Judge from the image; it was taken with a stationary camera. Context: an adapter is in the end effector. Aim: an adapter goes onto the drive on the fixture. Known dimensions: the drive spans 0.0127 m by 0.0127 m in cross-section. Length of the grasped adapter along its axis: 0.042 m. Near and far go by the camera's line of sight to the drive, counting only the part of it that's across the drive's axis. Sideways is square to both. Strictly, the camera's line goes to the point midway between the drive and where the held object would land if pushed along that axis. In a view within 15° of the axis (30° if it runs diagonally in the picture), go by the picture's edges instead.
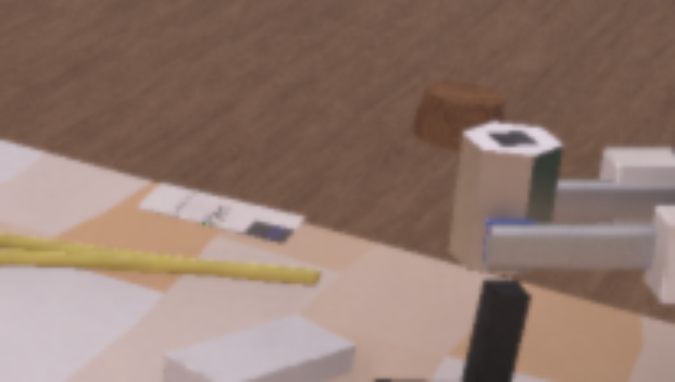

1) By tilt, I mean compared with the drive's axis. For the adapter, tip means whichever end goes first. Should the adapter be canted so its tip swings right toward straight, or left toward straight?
Left
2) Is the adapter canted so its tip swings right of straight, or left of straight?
Right
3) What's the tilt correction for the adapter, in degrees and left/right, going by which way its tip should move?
4° left
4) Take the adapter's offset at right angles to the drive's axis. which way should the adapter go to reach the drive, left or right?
right
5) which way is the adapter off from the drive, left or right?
left
